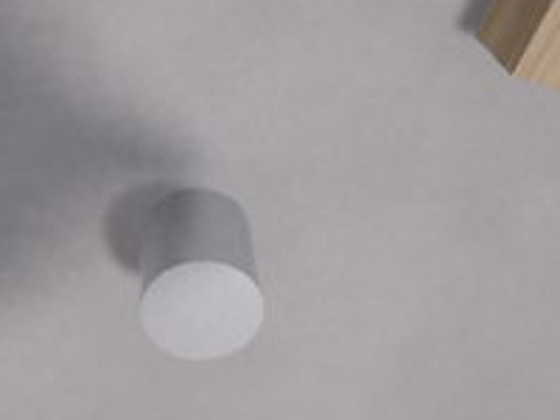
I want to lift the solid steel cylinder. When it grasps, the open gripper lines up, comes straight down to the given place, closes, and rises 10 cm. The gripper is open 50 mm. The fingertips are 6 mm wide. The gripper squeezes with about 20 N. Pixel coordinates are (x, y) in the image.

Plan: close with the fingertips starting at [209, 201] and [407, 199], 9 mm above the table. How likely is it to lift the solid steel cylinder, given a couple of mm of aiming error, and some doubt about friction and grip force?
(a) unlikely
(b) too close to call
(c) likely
a
